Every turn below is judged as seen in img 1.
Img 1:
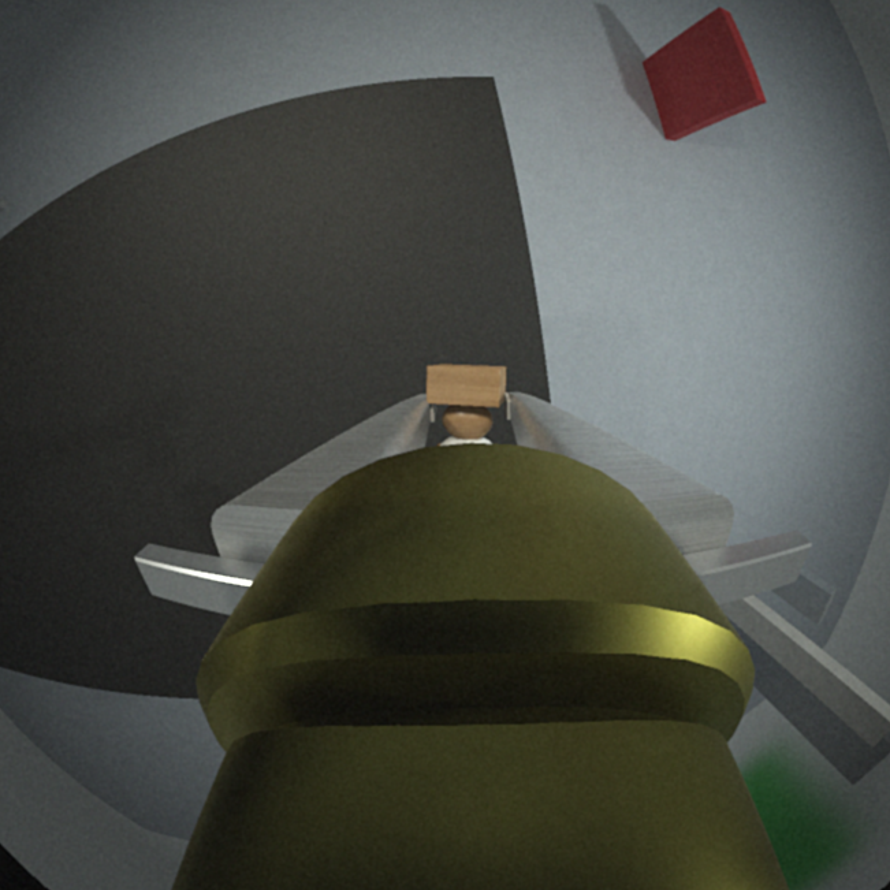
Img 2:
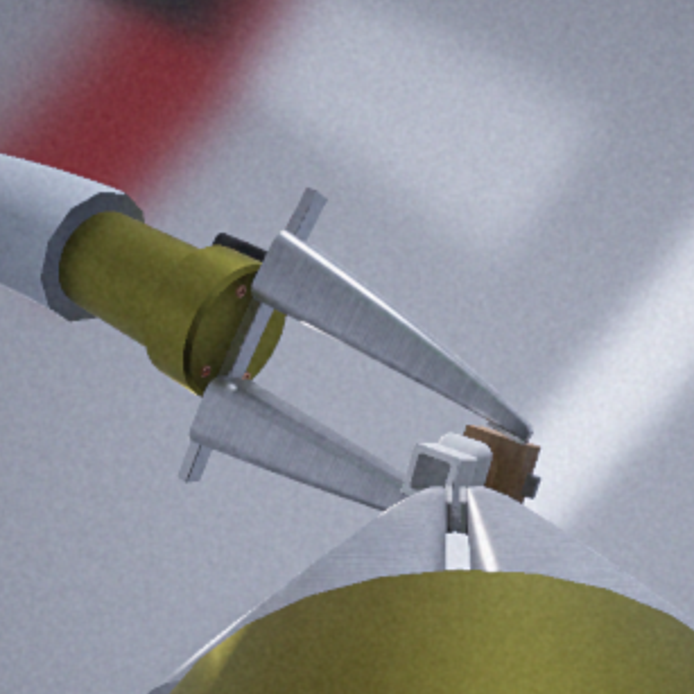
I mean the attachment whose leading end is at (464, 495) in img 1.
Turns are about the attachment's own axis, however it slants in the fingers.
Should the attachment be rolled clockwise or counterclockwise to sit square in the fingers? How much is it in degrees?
Counterclockwise, 10 degrees
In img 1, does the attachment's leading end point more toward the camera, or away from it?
Away
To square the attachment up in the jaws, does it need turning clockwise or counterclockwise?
Counterclockwise
